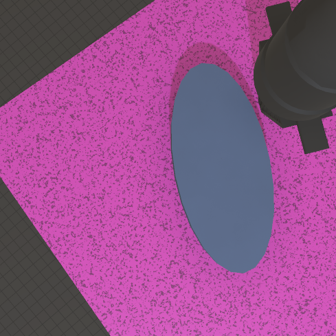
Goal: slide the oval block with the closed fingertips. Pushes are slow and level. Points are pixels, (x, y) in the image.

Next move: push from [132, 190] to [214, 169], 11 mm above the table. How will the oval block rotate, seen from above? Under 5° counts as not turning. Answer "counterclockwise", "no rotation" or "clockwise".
no rotation
